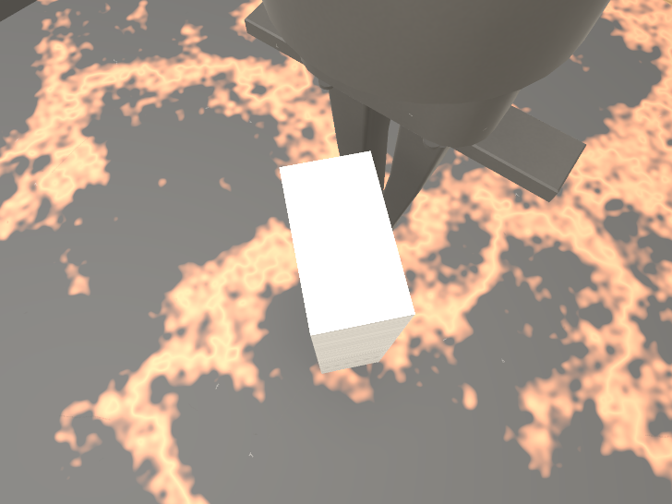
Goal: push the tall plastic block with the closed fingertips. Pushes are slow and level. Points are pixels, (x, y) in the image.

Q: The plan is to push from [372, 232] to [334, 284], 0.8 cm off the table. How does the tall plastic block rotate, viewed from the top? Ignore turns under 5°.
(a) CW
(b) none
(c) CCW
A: c
